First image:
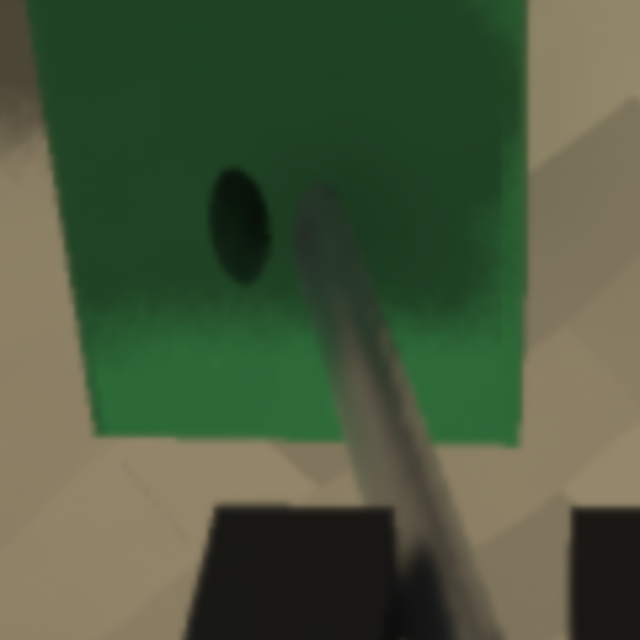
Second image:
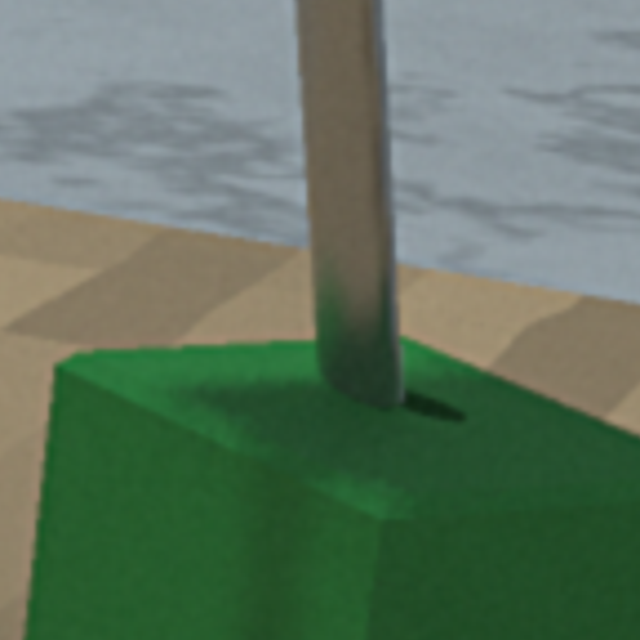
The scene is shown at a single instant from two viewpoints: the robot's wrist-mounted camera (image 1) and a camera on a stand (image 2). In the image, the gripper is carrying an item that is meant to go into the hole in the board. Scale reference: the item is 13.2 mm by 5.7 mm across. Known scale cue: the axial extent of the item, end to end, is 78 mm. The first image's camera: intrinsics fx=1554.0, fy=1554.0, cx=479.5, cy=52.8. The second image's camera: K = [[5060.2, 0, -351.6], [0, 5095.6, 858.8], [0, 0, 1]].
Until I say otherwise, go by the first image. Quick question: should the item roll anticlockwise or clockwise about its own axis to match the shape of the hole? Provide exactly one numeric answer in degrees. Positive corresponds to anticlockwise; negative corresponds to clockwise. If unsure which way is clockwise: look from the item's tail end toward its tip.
0

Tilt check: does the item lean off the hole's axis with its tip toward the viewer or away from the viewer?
Away

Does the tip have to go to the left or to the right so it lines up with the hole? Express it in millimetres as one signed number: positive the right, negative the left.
-8

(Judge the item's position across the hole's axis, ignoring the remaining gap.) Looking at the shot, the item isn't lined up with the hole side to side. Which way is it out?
Right

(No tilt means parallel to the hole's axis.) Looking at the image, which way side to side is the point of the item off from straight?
Left

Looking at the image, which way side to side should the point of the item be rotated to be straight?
Right

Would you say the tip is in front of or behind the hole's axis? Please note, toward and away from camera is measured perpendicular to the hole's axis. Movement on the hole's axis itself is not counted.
In front

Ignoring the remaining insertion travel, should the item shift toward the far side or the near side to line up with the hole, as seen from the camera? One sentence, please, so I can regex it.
It should shift toward the far side.
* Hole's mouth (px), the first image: (239, 227)
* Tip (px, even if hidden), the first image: (320, 241)
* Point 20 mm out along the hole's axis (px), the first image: (196, 354)
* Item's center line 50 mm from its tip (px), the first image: (430, 575)
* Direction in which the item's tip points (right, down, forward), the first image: [-0.24, -0.34, 0.91]
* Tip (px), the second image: (360, 387)
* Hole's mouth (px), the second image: (422, 404)
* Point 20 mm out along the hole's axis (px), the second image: (448, 215)
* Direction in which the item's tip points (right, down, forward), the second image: [0.13, 0.83, 0.54]
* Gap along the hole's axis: 2 mm
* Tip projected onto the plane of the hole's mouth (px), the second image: (357, 408)
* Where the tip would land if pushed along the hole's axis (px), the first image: (324, 228)

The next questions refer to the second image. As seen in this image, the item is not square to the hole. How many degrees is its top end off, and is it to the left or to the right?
9 degrees, to the left

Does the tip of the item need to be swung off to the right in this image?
No.

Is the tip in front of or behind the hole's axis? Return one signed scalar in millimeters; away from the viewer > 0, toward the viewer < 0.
-5

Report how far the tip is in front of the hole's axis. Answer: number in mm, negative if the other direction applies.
5
